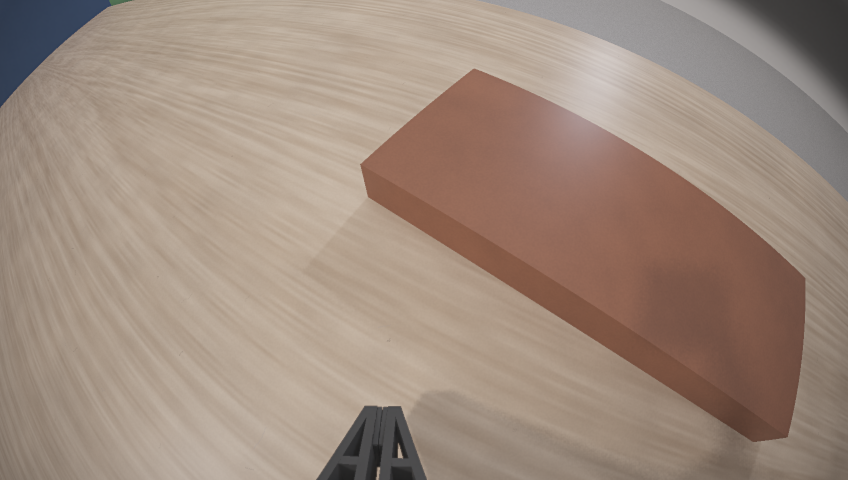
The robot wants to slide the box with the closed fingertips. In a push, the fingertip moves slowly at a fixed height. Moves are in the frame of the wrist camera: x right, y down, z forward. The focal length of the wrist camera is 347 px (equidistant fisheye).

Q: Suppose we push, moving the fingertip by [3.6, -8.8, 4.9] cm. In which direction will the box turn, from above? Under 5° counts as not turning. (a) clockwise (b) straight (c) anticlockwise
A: a

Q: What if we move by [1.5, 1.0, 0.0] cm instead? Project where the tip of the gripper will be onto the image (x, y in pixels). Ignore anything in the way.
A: [435, 445]

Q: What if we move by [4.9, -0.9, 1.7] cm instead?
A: [534, 368]

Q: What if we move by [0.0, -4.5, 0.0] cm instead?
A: [380, 266]
